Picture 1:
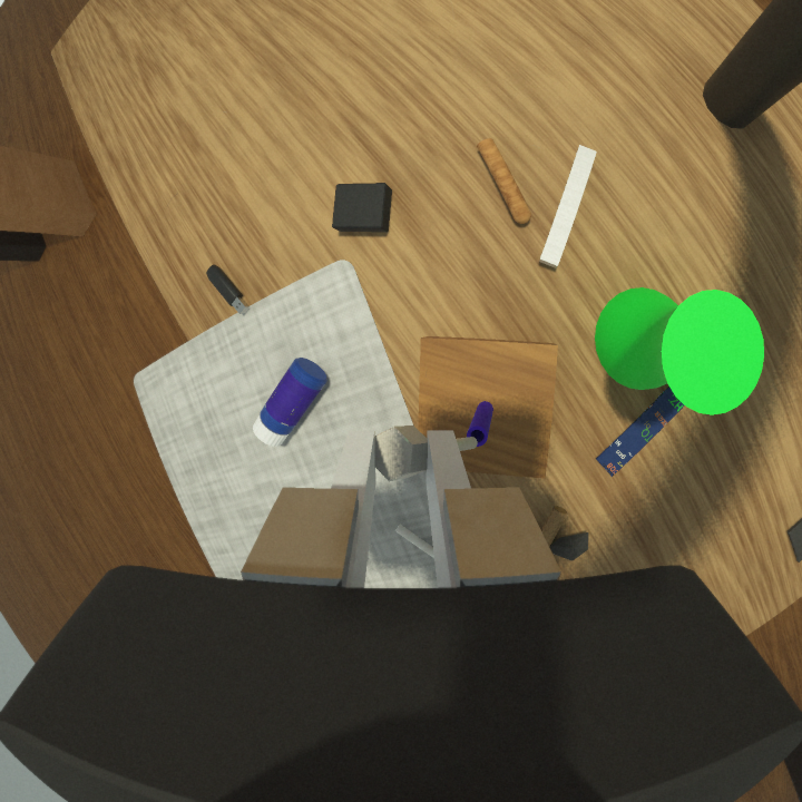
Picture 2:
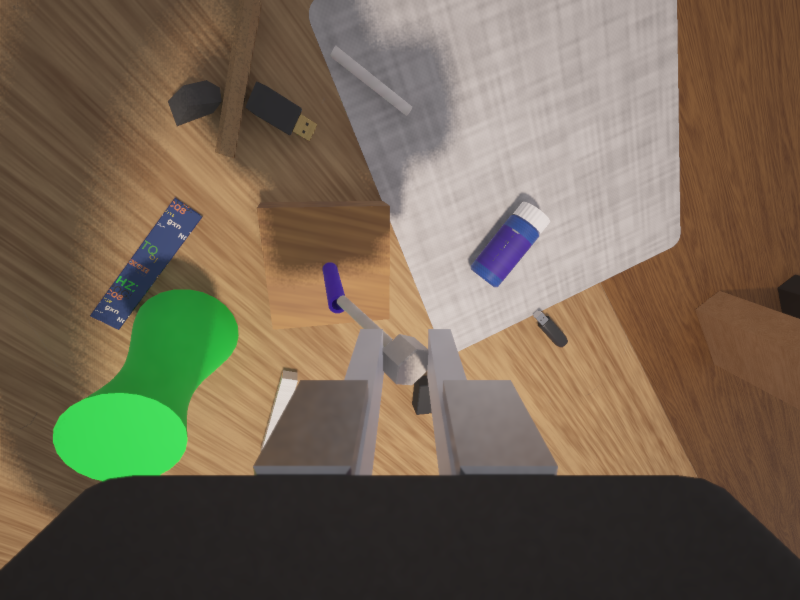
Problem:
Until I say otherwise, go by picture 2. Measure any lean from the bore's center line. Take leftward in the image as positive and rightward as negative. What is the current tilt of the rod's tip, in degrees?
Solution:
21°
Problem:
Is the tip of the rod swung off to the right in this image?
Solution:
No.
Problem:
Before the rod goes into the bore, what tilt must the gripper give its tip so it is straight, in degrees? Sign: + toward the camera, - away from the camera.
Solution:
-14°
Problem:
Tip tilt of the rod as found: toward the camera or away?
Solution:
As found, the tip is tilted 14° toward the camera.
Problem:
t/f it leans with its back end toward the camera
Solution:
false
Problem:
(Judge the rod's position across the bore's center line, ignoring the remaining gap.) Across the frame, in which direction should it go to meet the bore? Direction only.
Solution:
left
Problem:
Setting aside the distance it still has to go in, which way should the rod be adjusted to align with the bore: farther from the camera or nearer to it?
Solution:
Farther
